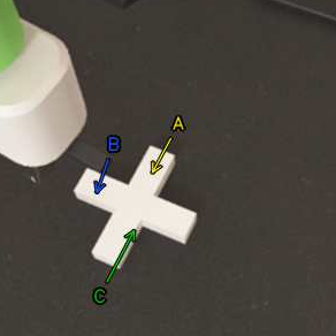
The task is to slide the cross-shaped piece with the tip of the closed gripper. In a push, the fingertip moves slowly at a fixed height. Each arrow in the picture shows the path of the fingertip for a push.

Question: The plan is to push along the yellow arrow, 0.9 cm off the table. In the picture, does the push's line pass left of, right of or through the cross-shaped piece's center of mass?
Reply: Through it

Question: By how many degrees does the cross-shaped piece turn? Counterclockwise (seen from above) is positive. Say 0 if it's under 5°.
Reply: 0
